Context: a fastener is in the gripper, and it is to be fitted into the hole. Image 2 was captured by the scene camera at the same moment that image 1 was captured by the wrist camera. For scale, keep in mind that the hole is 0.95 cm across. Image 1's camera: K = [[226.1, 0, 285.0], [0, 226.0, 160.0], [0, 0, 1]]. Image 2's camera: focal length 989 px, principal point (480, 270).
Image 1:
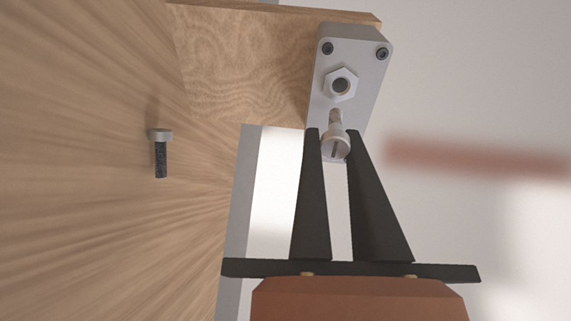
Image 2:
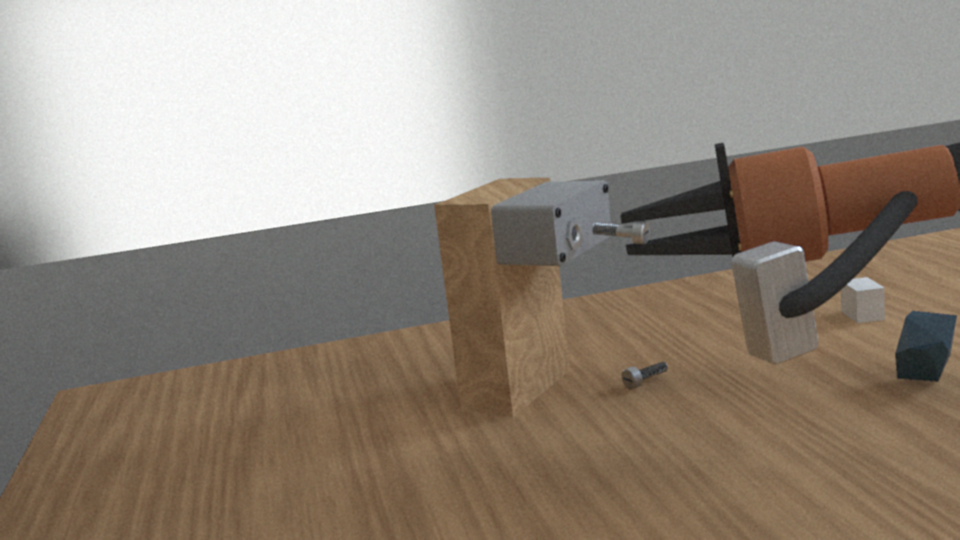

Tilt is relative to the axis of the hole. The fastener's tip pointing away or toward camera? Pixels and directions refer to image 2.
toward
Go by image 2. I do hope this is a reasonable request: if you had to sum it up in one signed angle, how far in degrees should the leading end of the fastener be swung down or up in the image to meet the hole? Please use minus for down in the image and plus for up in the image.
-3.8°
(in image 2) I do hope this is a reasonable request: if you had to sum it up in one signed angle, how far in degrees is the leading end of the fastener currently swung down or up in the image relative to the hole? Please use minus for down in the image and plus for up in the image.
+3.8°
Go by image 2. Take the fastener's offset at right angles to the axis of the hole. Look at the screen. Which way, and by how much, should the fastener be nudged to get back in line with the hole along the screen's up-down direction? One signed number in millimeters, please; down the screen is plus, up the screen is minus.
+3 mm
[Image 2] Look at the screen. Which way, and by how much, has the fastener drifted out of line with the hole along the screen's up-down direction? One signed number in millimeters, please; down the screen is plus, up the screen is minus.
-3 mm
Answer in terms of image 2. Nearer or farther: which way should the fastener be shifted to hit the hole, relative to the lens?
Nearer
